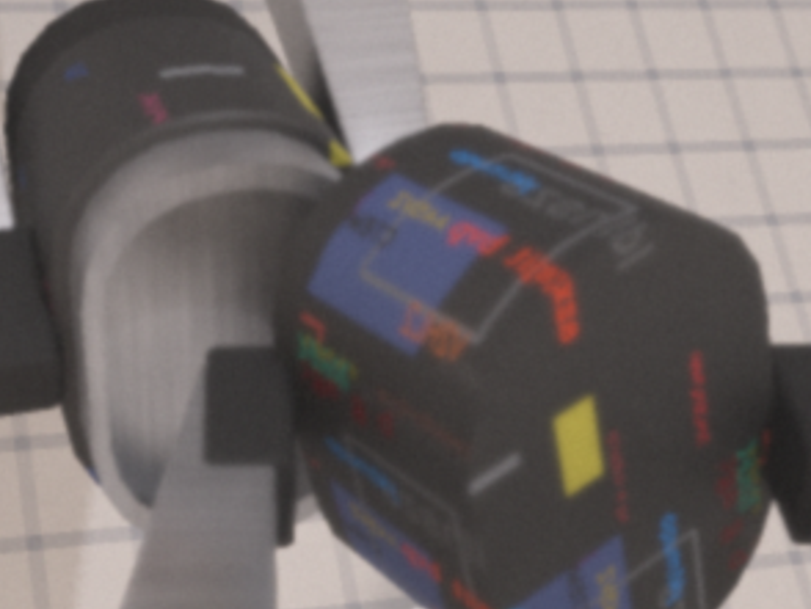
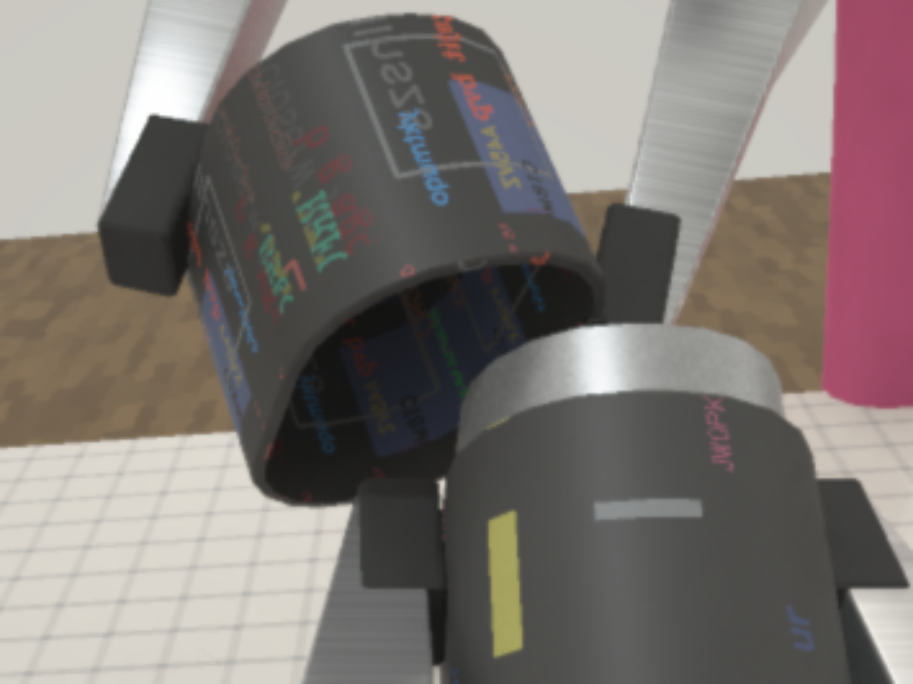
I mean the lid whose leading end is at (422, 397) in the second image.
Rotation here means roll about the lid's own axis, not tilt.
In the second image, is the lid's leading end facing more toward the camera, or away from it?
Toward
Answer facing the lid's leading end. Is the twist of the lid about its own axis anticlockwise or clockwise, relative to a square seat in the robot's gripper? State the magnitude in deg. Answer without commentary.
Clockwise, 16.0°
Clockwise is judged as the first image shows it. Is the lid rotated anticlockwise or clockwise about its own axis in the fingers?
Anticlockwise
